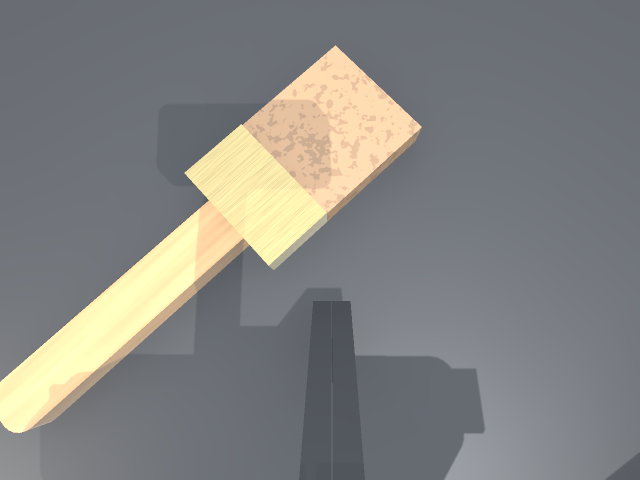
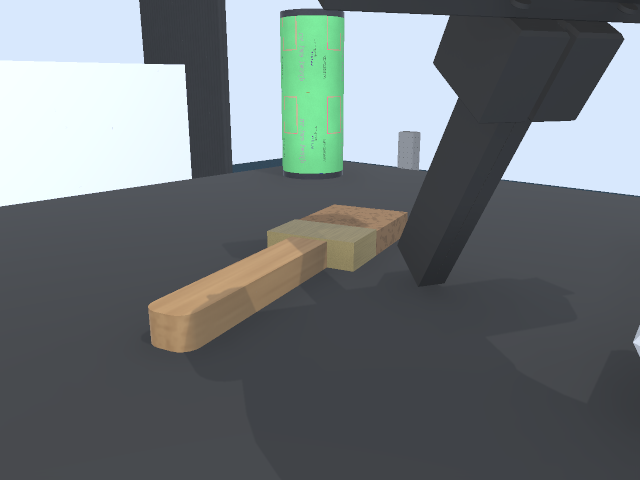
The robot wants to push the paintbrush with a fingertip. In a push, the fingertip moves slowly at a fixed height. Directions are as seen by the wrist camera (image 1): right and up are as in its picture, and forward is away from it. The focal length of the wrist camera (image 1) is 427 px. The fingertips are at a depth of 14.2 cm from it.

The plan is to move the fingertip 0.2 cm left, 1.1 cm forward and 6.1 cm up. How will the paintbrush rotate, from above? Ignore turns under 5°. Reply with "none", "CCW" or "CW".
CCW

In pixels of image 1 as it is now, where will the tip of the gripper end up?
[326, 152]
